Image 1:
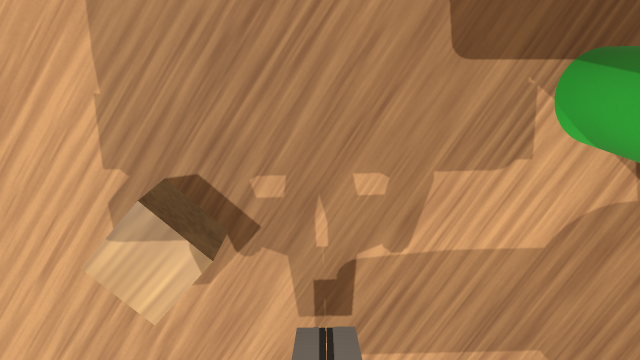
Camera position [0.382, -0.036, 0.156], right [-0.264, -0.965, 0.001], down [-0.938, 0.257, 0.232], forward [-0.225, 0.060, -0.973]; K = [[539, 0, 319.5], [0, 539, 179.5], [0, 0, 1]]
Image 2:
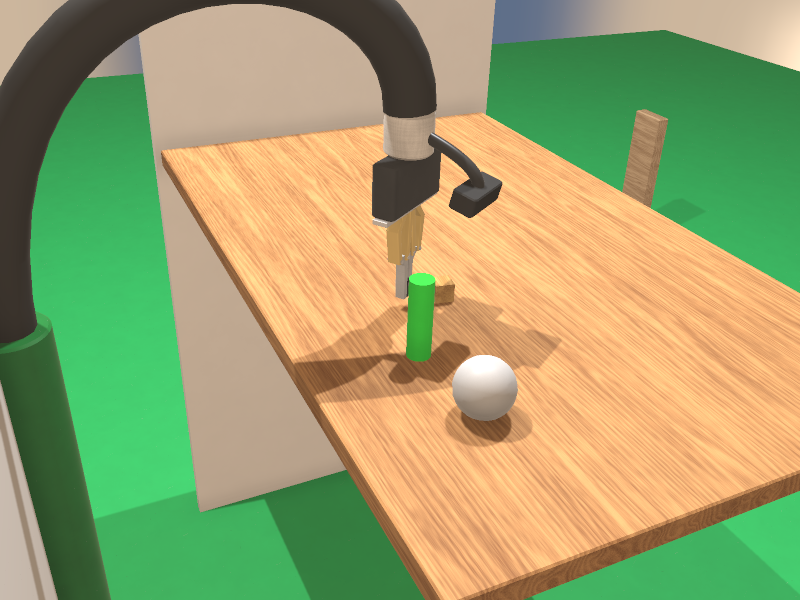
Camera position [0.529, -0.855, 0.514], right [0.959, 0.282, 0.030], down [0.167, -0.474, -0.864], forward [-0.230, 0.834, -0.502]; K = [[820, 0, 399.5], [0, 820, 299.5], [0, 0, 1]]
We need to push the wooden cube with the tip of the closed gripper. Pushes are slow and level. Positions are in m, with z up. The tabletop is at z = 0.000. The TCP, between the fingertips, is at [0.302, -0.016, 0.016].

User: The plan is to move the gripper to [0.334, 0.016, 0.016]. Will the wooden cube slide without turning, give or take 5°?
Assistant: Yes.

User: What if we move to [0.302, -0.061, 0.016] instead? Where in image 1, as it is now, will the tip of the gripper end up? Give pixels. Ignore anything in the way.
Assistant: [479, 308]

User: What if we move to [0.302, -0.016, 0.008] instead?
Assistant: [324, 332]
